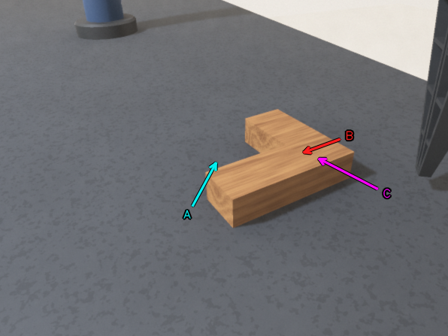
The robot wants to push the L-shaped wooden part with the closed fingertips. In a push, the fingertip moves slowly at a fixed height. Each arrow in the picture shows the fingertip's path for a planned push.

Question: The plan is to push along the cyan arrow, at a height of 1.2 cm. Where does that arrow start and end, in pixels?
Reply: From (192, 205) to (215, 163)

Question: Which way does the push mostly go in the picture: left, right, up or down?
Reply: up

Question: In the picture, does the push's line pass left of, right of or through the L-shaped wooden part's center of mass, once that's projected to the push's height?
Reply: Left of it

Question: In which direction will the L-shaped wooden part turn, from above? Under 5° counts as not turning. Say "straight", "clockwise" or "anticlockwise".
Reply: clockwise
